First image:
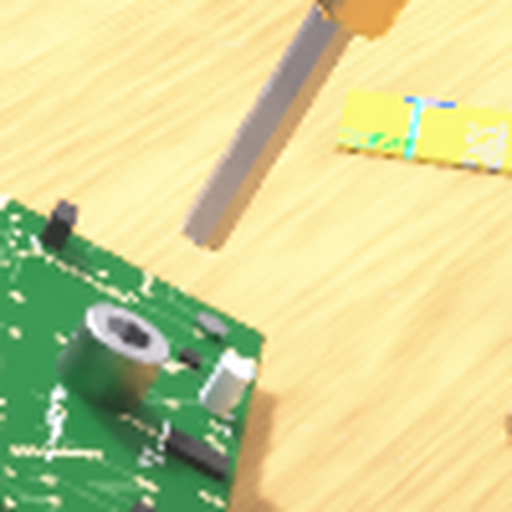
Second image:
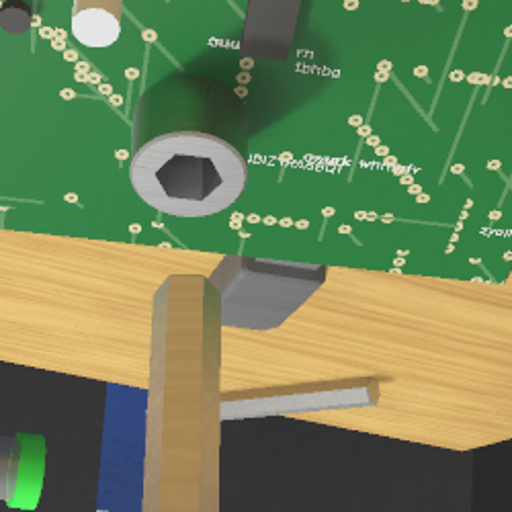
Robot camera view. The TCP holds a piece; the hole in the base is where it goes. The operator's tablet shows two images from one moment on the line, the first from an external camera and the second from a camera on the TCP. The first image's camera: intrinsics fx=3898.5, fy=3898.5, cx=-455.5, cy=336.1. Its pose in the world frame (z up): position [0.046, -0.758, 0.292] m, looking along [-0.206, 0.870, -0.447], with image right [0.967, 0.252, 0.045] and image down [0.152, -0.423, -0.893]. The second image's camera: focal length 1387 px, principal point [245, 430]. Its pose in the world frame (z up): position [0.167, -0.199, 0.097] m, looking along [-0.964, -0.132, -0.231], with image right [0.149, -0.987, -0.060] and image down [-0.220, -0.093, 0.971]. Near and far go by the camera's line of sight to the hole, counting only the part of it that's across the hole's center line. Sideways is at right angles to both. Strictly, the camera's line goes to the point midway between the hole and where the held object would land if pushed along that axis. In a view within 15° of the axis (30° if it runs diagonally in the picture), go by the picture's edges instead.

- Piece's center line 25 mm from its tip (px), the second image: [181, 475]
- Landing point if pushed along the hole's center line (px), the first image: [137, 337]
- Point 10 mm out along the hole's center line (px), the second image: [186, 238]
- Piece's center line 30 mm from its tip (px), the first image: [297, 78]
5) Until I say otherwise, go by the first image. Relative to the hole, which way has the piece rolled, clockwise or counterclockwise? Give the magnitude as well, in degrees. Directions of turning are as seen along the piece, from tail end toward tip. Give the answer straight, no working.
Counterclockwise, 9.3 degrees
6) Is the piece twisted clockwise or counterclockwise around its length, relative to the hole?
Counterclockwise
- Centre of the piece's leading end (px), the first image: [199, 237]
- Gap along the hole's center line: 19.6 mm
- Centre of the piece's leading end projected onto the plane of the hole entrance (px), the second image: [191, 169]
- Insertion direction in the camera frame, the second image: [0.00, -0.82, 0.57]
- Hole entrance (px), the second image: [188, 177]
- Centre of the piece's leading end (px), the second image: [187, 291]
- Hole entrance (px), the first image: [129, 332]
